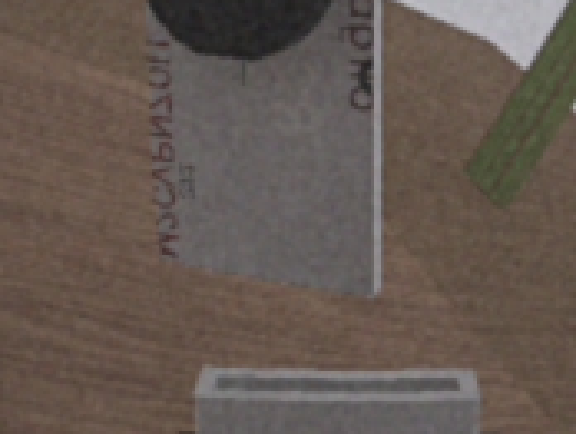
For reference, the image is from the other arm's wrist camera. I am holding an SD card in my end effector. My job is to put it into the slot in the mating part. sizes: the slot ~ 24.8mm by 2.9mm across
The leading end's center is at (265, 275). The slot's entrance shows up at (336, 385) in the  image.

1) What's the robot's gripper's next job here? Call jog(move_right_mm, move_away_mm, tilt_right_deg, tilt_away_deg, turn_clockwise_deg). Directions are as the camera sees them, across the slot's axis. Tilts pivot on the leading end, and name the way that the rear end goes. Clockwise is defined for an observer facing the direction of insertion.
jog(7.0, -4.9, 0, 2, -18)
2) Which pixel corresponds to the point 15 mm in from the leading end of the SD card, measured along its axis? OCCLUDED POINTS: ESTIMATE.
(261, 139)
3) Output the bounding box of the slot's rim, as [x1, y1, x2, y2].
[213, 375, 460, 390]
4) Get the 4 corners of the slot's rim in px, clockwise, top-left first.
(217, 375), (458, 377), (460, 390), (213, 388)
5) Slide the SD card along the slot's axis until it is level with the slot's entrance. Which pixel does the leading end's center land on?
(268, 363)
